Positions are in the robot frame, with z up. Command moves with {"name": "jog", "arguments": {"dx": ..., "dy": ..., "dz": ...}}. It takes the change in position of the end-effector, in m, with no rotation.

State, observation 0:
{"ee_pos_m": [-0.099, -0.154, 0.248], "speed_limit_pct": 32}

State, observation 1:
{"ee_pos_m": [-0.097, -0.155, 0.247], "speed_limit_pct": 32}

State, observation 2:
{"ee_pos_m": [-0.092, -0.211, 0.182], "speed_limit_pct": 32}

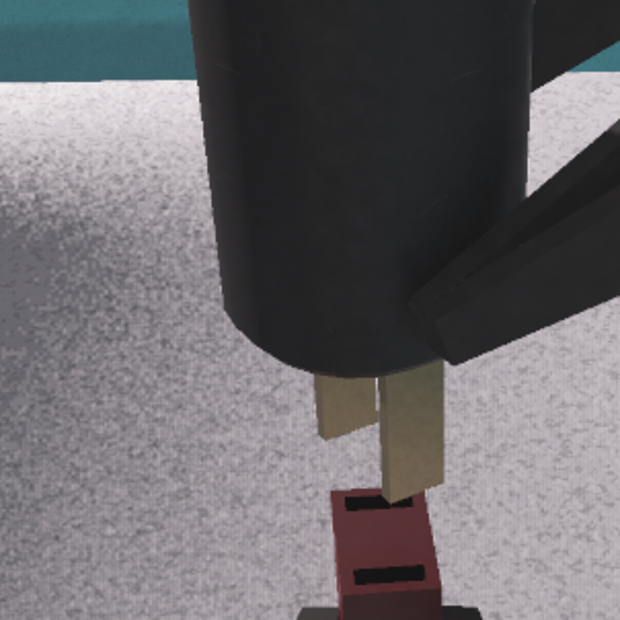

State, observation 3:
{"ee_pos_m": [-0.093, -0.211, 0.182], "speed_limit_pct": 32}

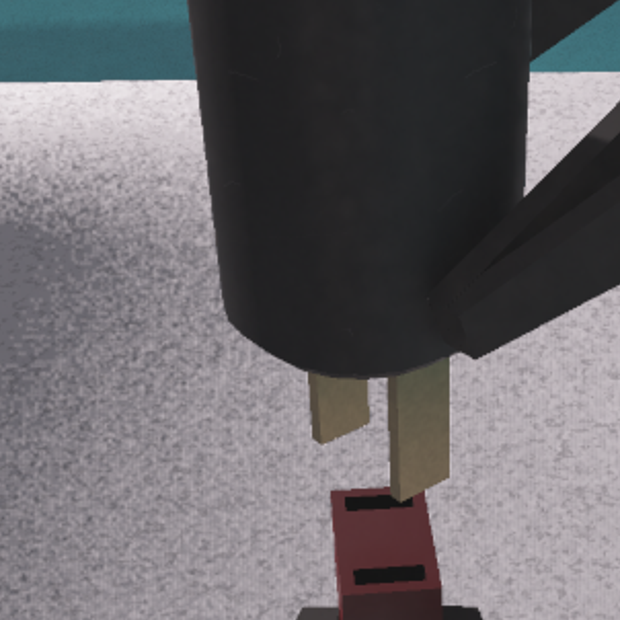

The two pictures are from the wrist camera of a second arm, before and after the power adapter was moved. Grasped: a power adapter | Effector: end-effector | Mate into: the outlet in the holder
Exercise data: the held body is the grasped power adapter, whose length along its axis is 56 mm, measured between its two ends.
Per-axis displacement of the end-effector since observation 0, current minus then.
[0.006, -0.057, -0.066]
